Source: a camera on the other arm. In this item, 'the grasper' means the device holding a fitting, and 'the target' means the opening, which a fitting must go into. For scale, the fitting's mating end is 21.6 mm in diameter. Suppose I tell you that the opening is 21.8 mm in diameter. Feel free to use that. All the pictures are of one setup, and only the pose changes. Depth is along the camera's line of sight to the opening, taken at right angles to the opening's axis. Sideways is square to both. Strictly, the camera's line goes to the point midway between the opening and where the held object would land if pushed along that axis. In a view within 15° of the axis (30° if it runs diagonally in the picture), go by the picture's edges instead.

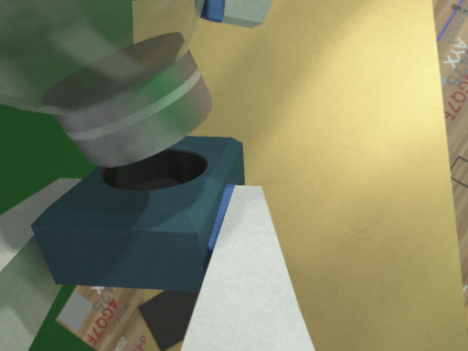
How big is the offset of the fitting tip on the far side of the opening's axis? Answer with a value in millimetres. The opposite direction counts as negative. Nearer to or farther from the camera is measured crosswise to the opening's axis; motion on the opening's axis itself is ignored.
-18.8

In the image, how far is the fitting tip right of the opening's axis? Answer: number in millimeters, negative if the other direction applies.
0.8

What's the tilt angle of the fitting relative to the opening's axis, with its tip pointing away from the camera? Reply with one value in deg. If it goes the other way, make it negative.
1

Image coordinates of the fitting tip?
[153, 129]

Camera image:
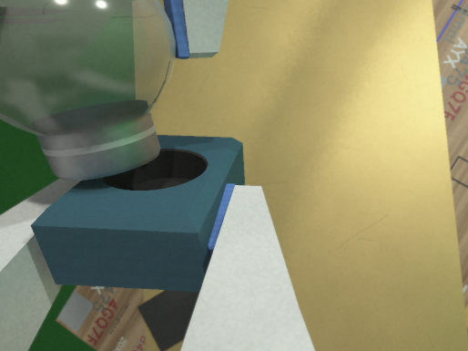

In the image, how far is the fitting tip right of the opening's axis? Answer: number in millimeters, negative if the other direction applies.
-8.7

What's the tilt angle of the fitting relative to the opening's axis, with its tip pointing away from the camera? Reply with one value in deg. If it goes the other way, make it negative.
-7

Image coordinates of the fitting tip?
[110, 162]

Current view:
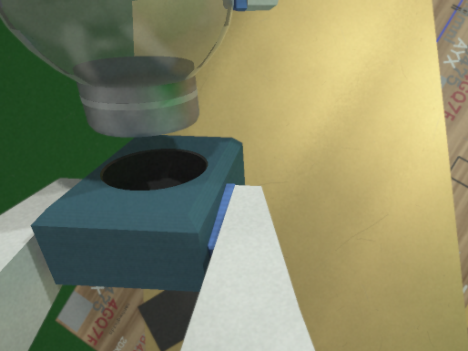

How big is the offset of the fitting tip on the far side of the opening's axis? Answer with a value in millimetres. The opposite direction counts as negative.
0.0

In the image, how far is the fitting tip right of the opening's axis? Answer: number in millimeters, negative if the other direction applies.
0.0

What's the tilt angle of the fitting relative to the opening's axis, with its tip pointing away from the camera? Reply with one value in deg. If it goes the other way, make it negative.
0

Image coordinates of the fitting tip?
[146, 120]

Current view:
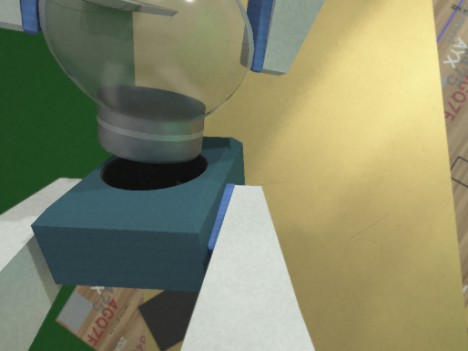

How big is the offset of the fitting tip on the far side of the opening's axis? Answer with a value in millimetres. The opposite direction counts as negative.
4.0

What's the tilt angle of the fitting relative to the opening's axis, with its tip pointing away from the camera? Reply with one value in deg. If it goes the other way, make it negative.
0

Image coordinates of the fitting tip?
[152, 146]
